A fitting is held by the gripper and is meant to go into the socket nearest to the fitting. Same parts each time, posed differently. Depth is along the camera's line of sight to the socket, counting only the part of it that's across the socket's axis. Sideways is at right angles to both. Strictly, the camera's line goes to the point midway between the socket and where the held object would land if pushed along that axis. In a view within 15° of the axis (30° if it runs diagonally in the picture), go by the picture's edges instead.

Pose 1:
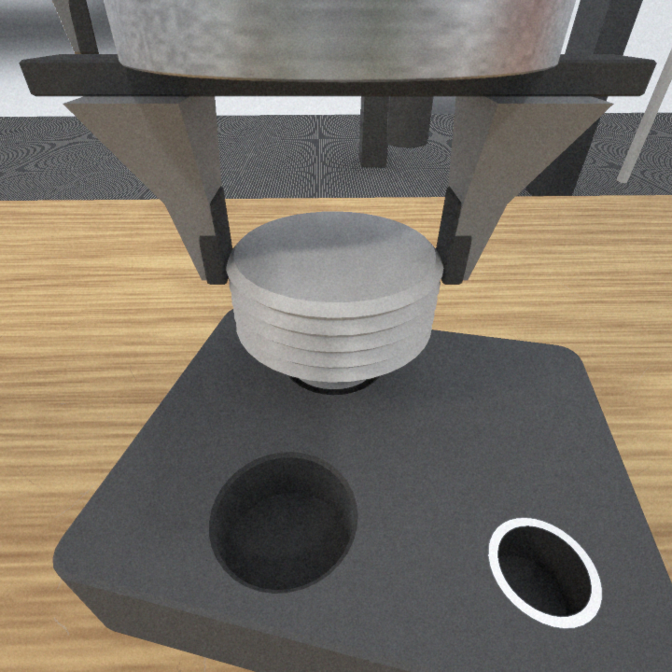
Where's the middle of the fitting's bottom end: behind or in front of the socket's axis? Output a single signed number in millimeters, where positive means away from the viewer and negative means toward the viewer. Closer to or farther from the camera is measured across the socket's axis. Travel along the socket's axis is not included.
0.0
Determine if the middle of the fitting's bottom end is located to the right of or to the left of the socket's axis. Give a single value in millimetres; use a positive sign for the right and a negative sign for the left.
-0.2
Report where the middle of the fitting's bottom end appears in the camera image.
(333, 358)
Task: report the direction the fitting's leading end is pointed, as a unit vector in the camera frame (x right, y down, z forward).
[0.00, 0.78, 0.62]

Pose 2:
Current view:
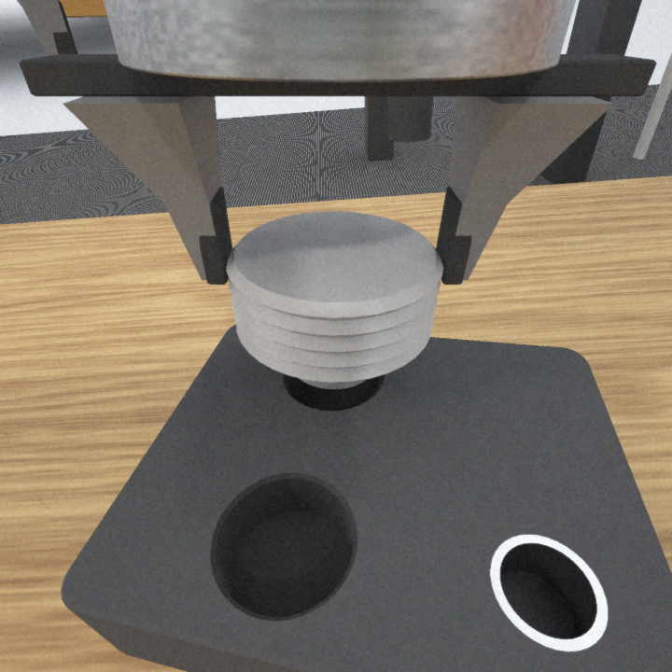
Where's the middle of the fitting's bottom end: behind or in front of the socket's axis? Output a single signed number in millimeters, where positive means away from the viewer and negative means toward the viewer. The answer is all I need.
3.1
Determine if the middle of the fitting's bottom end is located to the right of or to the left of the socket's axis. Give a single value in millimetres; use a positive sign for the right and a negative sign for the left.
0.2
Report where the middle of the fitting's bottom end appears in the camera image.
(333, 358)
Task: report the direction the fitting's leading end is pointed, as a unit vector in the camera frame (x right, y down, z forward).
[0.00, 0.78, 0.62]

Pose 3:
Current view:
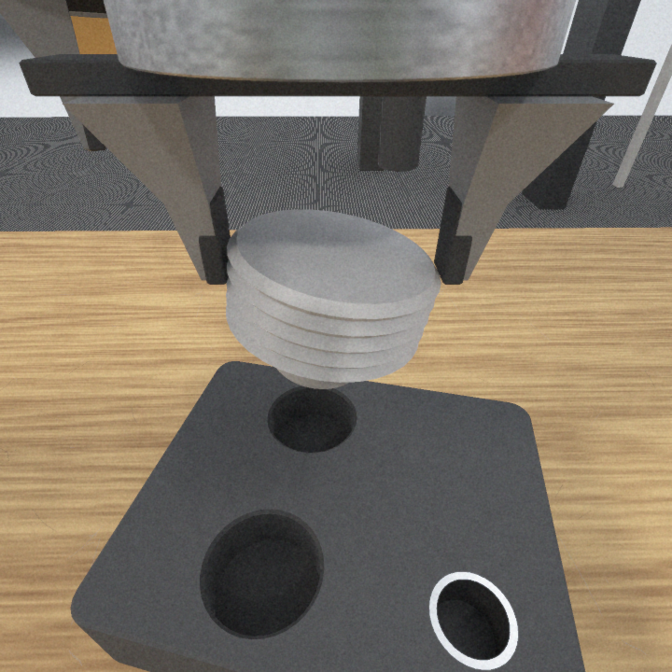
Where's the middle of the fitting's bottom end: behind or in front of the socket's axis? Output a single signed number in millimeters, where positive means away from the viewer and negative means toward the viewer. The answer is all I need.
-1.1
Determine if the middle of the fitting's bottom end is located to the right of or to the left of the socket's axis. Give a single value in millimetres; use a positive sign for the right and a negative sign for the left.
2.0
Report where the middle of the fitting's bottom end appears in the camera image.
(316, 357)
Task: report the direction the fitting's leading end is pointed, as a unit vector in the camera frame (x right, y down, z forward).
[-0.16, 0.78, 0.61]

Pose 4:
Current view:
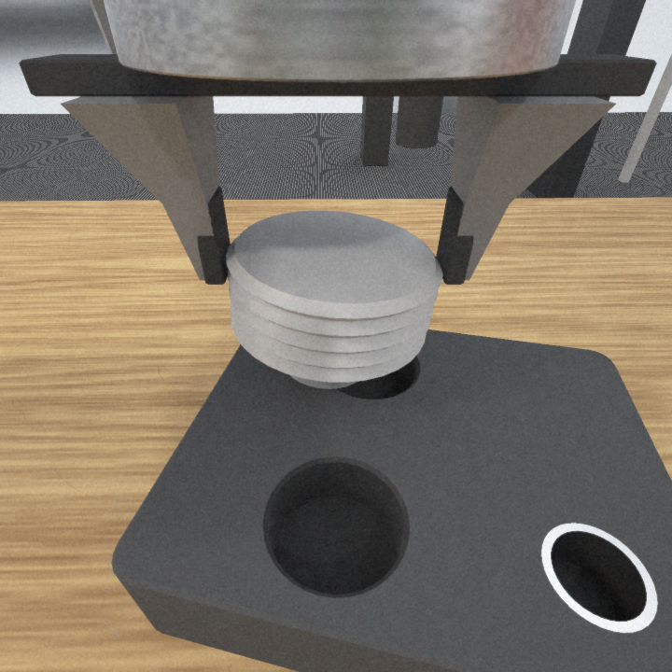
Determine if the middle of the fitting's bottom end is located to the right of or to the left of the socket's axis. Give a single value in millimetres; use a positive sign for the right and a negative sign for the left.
-14.5
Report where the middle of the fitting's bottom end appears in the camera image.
(325, 357)
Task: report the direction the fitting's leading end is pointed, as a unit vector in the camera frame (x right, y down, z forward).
[-0.08, 0.78, 0.62]

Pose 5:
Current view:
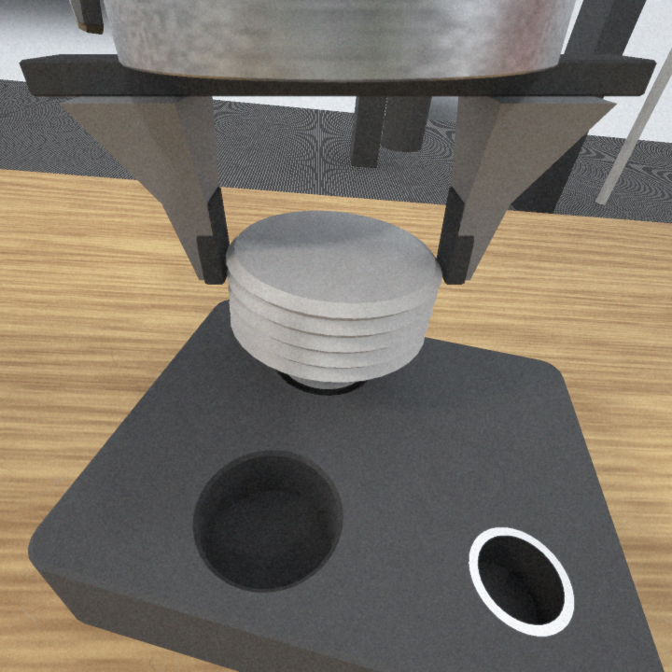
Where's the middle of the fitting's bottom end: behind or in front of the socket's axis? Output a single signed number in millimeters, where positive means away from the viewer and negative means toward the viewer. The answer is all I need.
0.0
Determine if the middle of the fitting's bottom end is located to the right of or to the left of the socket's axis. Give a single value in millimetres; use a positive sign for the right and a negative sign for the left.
0.1
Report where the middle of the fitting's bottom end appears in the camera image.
(324, 357)
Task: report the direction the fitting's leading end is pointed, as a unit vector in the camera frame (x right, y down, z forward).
[-0.08, 0.78, 0.62]

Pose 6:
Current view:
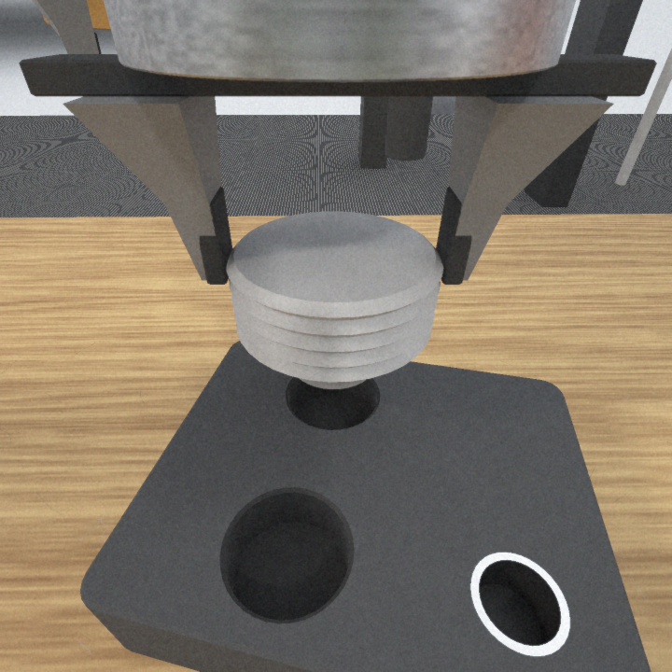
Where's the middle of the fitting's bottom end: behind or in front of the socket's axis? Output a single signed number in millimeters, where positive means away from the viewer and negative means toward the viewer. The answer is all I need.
0.0
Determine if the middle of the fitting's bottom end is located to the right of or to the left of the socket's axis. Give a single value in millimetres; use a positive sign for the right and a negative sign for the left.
0.0
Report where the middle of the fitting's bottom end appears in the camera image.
(333, 358)
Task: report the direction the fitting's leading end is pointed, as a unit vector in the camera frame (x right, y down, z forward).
[0.00, 0.78, 0.62]

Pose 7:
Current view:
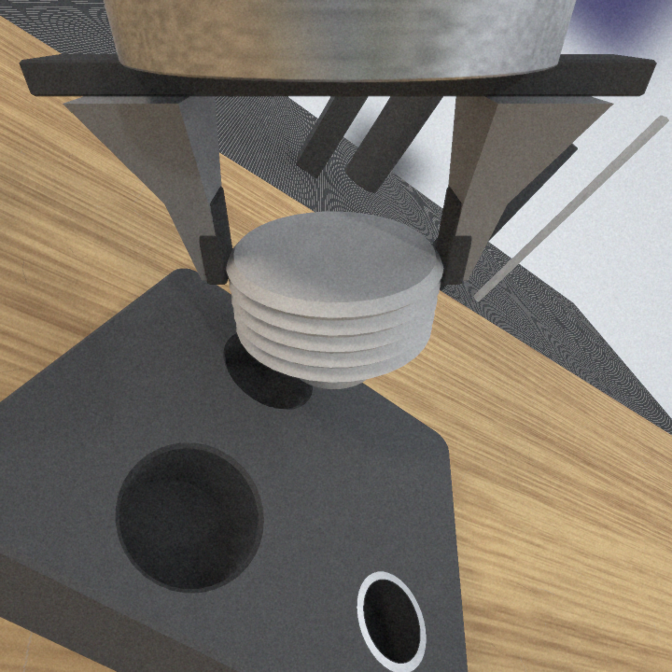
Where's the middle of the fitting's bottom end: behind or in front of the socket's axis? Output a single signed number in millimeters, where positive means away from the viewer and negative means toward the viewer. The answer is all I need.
6.3
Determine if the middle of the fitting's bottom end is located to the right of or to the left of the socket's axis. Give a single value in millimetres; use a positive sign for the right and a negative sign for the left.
13.9
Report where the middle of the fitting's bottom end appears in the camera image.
(333, 358)
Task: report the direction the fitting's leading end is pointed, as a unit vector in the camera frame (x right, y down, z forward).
[0.00, 0.78, 0.62]

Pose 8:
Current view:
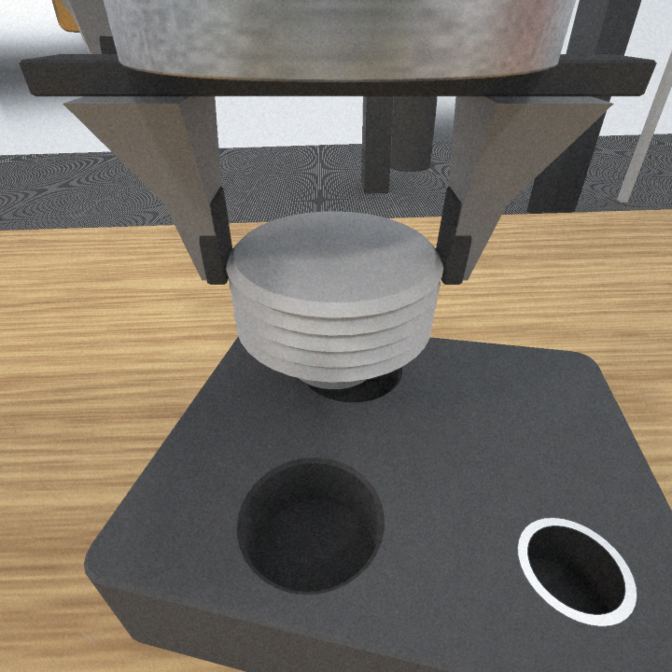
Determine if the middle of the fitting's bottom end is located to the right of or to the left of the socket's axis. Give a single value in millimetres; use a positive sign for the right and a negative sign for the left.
-6.1
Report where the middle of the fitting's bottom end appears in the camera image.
(333, 358)
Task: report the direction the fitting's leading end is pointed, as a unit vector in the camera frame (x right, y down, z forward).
[0.00, 0.78, 0.62]
